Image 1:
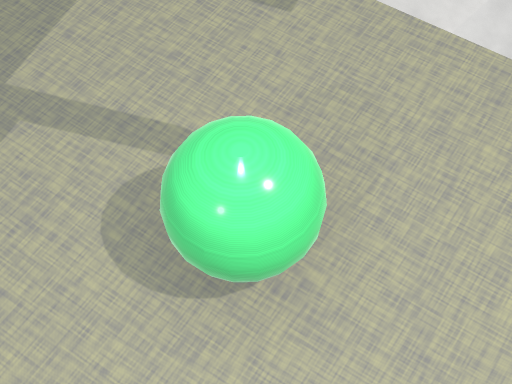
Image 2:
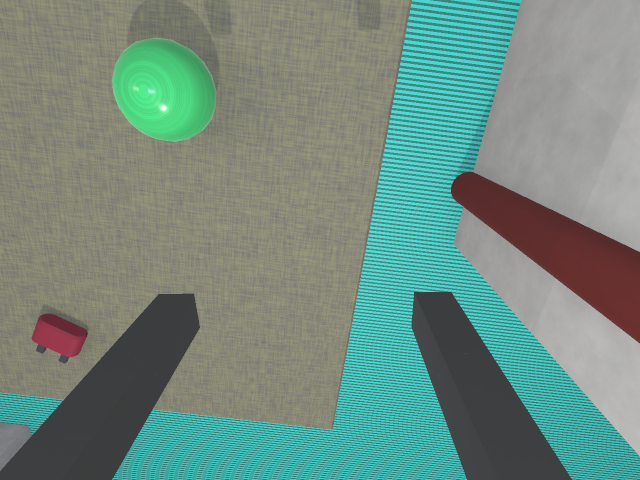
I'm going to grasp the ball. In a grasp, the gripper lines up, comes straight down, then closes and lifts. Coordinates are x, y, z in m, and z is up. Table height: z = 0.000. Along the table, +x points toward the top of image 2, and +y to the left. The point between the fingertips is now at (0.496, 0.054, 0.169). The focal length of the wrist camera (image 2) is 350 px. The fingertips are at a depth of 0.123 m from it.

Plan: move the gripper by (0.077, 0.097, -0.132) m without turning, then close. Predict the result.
It's held firmly, and lifts cleanly.
